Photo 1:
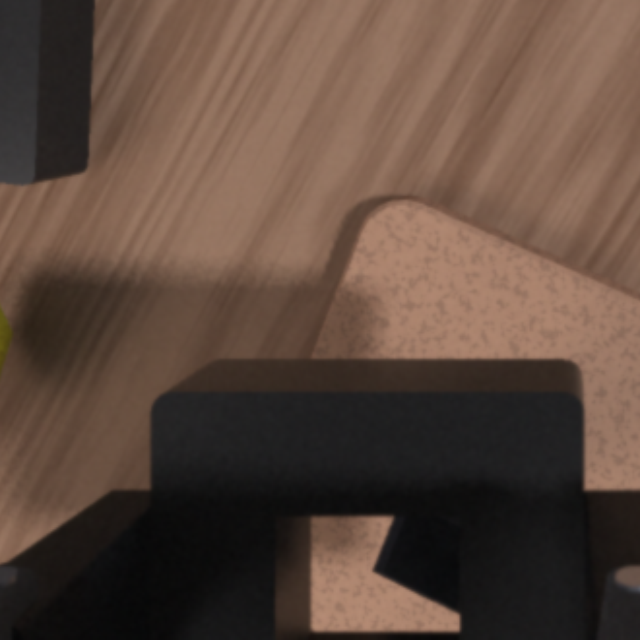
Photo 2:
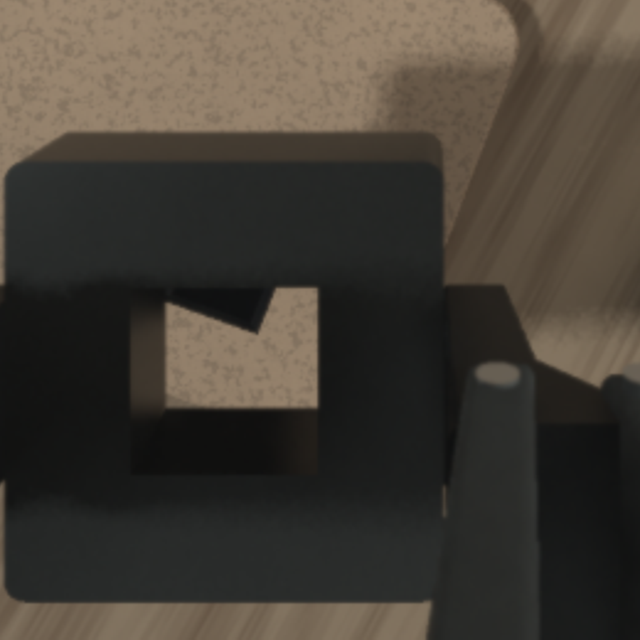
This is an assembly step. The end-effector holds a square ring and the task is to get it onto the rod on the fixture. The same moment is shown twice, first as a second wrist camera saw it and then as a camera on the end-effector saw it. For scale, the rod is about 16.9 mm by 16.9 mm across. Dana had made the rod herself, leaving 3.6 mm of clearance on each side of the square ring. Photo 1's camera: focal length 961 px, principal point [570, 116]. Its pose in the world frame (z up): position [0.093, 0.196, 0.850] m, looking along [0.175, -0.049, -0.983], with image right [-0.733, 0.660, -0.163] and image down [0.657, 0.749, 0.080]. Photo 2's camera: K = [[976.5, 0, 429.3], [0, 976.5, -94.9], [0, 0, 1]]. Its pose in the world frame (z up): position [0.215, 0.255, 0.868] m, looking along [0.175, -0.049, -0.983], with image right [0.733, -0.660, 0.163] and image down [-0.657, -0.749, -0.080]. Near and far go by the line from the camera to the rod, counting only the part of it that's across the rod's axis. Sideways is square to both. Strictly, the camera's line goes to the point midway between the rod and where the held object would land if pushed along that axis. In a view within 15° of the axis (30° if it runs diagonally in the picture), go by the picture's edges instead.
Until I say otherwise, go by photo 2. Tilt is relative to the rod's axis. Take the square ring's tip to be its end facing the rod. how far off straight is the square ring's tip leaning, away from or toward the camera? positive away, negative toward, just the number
-5°

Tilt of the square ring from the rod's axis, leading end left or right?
right

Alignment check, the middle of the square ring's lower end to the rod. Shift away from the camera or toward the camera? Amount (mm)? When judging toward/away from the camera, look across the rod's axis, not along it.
toward, 5.4 mm

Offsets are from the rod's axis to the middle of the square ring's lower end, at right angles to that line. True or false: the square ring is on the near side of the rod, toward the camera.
False

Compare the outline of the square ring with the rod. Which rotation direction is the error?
Counterclockwise

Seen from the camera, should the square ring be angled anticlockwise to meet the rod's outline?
No

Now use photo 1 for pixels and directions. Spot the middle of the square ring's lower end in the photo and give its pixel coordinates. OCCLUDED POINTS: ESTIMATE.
[391, 549]

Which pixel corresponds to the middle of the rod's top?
[433, 556]

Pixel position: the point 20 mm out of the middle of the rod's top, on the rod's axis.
[388, 633]

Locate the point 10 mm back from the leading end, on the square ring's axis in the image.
[378, 582]

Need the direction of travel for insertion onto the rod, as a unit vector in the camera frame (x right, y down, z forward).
[0.16, -0.08, 0.98]

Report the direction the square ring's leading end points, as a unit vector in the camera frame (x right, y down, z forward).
[0.00, 0.00, 1.00]

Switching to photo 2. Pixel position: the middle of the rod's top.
[227, 268]

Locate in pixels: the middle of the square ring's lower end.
[248, 324]

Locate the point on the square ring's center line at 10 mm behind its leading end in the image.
[234, 356]

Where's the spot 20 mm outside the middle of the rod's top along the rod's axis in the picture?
[221, 310]

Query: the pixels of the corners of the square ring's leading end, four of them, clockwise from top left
[54, 130], [442, 130], [442, 519], [54, 519]

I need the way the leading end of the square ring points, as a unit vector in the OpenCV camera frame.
[0.00, 0.00, 1.00]

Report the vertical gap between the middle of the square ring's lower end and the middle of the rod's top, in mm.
9.1 mm

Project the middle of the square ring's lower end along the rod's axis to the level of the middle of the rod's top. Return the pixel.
[249, 304]

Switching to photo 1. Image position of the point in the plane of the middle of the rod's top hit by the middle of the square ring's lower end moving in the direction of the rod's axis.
[411, 519]

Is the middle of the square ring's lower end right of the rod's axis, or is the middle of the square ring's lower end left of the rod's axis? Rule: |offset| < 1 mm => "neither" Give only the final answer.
left

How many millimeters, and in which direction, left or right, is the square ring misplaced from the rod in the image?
5.8 mm, left

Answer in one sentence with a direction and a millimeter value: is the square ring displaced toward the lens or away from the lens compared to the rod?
It is displaced 3.2 mm toward the lens.

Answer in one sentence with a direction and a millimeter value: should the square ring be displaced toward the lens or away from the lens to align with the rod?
It should be displaced 3.2 mm away from the lens.

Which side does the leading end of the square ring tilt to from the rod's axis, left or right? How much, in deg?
left, 6 degrees

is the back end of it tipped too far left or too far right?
right
